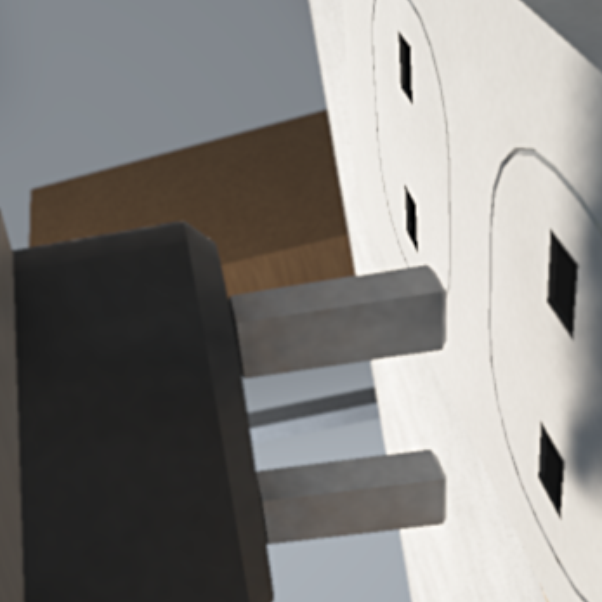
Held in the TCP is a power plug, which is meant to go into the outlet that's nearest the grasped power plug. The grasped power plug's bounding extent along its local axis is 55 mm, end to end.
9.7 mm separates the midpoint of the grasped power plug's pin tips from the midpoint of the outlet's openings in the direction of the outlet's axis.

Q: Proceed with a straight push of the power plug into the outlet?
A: Yes. It's lined up and straight, so push it straight in.
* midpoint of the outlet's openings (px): (555, 383)
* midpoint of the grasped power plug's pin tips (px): (441, 402)
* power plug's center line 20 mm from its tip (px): (220, 431)
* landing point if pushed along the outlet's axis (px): (555, 385)
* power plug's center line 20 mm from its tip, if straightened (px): (220, 433)
